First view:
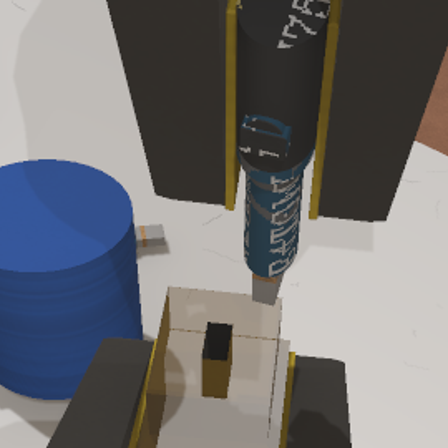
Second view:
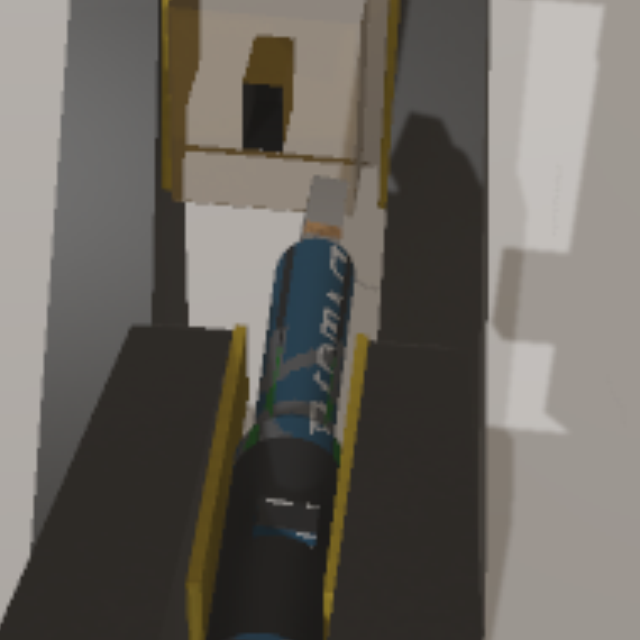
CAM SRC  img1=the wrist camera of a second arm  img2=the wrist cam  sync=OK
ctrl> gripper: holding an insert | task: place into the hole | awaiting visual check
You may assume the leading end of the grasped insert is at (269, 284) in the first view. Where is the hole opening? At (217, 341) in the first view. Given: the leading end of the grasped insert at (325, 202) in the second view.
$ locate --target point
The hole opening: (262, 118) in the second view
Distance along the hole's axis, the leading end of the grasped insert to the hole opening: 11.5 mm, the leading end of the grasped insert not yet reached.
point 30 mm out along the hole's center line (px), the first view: (216, 159)
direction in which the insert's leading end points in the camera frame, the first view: [-0.11, 0.45, 0.89]
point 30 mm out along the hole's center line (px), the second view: (210, 336)
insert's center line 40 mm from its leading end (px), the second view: (267, 625)
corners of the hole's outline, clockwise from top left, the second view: (242, 82), (283, 86), (282, 152), (242, 149)
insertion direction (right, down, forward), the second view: [0.03, -0.64, 0.77]
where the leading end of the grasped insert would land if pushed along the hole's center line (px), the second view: (339, 125)
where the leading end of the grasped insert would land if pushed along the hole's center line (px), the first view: (265, 346)
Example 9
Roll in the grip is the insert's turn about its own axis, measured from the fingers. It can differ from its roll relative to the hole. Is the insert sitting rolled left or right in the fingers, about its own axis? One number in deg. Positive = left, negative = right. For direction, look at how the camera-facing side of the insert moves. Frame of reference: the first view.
9
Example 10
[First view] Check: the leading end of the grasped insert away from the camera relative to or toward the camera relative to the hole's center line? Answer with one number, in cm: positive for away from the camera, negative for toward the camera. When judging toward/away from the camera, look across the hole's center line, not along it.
-0.1
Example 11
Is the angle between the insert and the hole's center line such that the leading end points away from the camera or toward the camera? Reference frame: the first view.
away
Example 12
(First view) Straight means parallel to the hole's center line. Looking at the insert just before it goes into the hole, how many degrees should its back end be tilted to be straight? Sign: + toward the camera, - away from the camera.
-11°
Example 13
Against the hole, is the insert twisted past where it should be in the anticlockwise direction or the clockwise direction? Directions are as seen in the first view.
clockwise
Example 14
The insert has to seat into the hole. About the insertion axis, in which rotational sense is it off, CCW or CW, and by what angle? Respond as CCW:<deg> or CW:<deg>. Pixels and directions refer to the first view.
CW:9
